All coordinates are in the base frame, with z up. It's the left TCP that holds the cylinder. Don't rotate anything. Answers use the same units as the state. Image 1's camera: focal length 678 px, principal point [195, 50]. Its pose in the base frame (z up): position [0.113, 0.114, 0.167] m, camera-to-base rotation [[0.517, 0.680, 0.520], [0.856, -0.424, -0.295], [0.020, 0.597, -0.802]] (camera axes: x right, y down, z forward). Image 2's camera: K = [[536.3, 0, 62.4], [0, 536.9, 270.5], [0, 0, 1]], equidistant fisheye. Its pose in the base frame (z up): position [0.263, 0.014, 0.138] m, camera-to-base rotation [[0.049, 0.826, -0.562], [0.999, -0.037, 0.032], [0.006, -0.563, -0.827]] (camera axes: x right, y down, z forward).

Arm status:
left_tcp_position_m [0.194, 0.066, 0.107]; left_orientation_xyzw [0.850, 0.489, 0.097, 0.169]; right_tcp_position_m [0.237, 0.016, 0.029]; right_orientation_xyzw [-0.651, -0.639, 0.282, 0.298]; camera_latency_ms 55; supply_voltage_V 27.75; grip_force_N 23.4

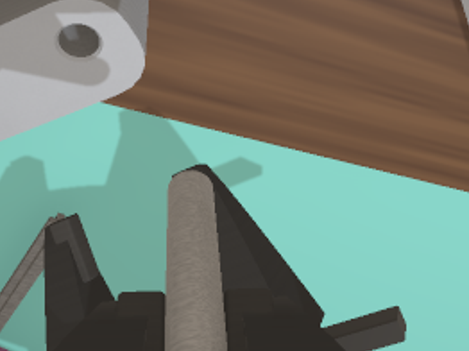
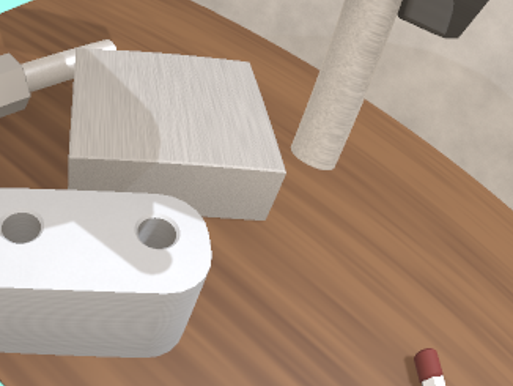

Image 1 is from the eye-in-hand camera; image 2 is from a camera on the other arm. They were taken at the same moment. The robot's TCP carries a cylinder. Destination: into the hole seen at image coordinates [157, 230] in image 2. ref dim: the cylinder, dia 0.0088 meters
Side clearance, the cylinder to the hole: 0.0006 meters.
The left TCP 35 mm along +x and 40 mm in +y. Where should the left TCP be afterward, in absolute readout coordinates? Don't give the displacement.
[0.229, 0.106, 0.107]
